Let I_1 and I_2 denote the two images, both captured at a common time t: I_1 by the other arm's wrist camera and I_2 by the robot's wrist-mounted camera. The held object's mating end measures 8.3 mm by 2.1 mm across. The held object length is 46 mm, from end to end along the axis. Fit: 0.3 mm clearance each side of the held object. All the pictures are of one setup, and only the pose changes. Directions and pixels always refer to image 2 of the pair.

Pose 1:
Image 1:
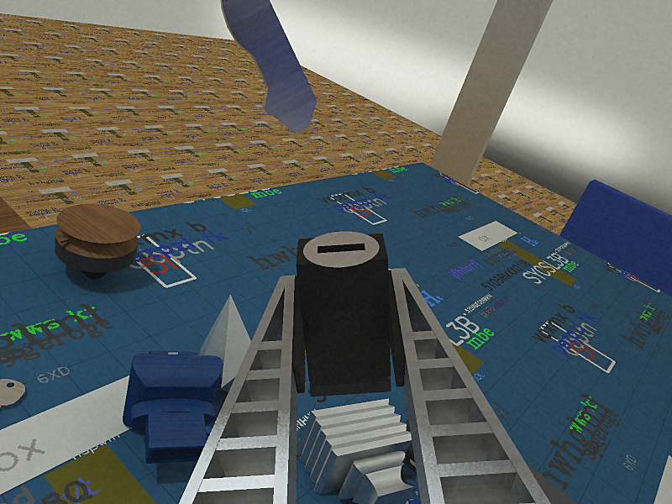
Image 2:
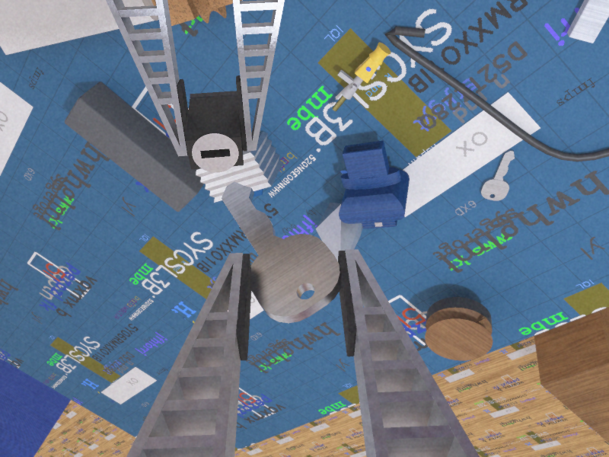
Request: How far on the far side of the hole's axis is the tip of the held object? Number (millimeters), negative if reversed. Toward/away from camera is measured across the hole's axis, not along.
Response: -5.2
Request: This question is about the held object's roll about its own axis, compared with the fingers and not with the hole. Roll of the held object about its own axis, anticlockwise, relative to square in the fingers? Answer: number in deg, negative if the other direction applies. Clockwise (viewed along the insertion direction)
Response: 16
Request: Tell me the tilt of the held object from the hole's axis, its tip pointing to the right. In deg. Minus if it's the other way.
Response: -22
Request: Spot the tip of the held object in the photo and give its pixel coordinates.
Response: (231, 186)
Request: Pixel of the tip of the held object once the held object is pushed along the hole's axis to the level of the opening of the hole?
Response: (230, 139)

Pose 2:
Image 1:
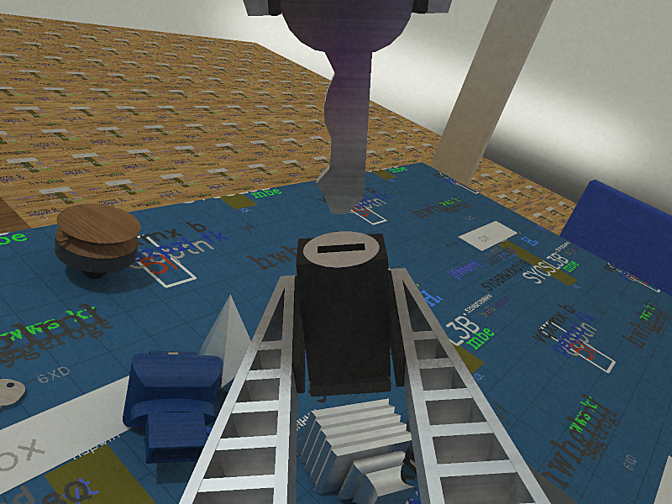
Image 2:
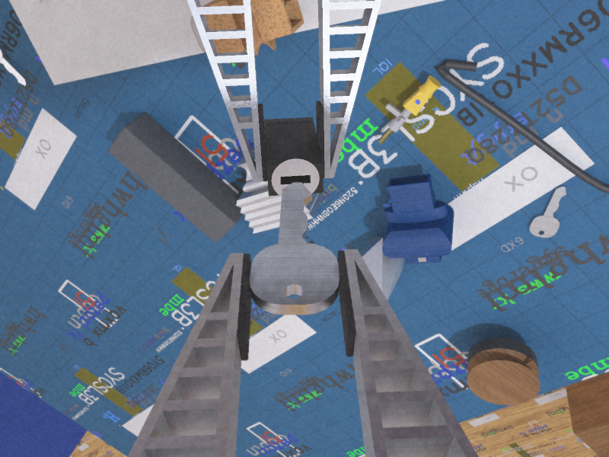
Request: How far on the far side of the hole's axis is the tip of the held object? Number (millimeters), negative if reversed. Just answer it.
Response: -3.7
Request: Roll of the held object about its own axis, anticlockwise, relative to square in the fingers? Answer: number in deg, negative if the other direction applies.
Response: 0
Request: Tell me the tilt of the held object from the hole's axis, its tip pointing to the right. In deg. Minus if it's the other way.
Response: 6
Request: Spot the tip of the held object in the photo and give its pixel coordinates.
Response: (297, 185)
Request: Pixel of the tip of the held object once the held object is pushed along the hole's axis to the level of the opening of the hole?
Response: (295, 168)

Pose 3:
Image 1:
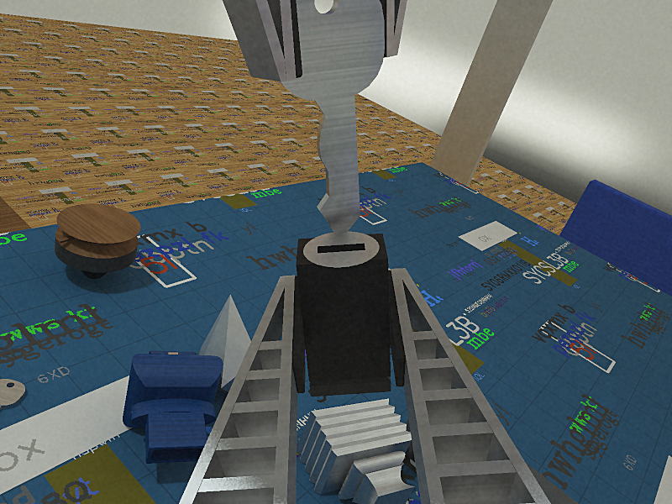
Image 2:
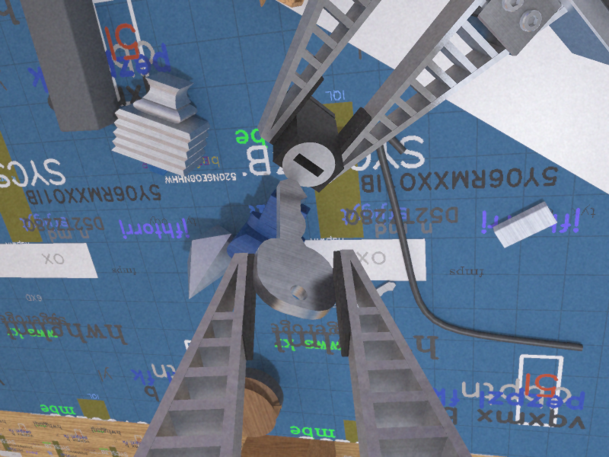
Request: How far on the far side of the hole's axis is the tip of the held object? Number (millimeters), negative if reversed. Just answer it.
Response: 5.3
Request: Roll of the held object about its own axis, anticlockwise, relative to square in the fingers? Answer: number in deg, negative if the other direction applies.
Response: -27
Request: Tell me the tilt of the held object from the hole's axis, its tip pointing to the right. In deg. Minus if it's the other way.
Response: 0
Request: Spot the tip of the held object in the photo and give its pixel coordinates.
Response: (292, 182)
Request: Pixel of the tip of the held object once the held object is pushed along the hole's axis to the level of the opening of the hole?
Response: (292, 182)

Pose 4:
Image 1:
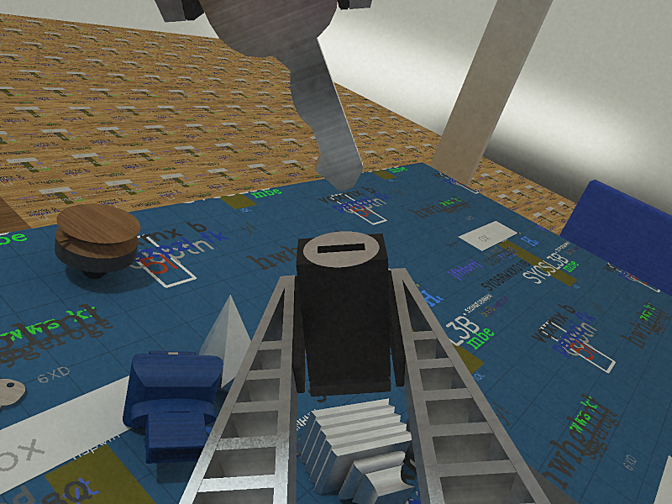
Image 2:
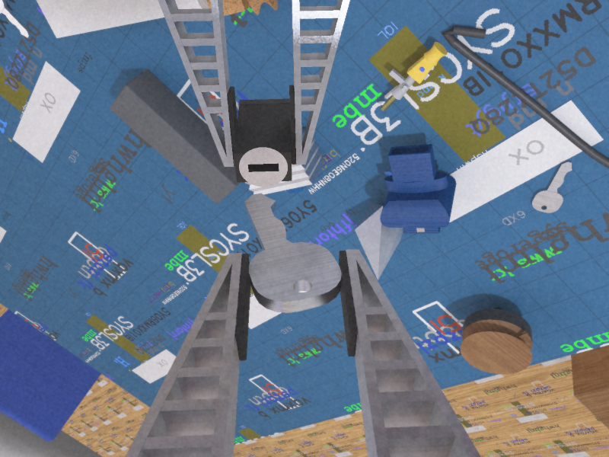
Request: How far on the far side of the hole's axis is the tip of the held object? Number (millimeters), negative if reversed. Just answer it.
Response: 1.7
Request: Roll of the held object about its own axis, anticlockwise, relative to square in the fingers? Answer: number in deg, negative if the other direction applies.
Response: 1
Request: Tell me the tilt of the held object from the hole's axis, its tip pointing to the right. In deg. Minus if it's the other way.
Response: -15
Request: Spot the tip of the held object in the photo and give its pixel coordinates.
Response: (256, 197)
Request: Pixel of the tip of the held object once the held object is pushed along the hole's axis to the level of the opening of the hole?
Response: (258, 172)

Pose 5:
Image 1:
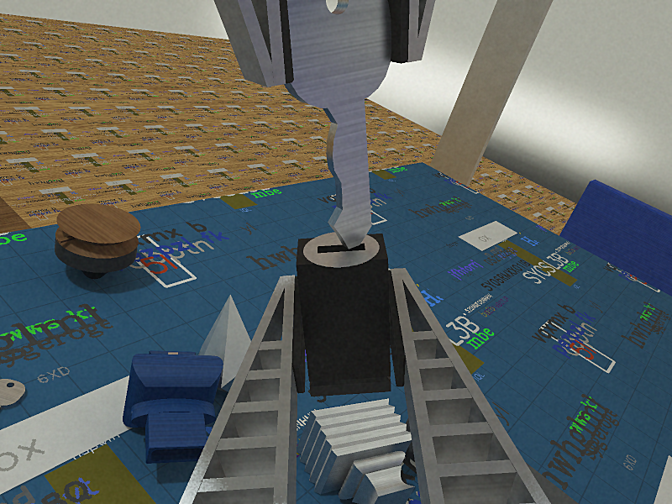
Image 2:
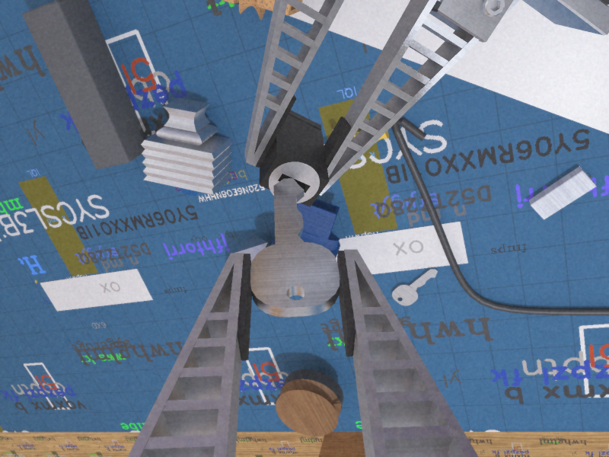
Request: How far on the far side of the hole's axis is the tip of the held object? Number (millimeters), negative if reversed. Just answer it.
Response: -1.2
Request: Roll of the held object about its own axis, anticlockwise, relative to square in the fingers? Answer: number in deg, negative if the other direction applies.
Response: 0
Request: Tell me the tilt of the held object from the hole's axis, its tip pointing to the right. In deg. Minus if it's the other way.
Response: -1
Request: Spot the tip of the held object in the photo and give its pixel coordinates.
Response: (288, 181)
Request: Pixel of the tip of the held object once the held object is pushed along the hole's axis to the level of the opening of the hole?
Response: (288, 180)
